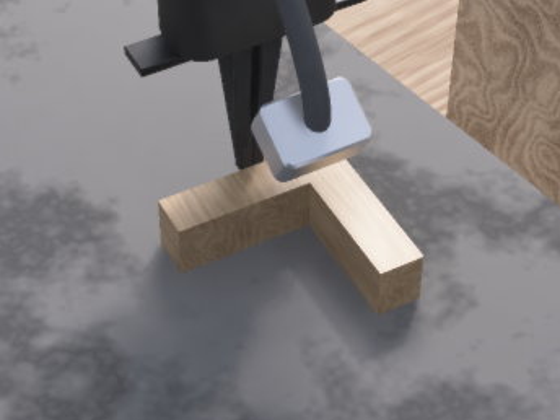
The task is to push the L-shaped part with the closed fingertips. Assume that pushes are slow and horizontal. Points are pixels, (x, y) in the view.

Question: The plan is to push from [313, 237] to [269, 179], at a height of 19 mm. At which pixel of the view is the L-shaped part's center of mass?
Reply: [300, 219]

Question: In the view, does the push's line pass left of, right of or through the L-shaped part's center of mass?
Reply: Through it

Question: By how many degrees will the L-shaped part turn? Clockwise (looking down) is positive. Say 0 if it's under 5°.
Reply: 0
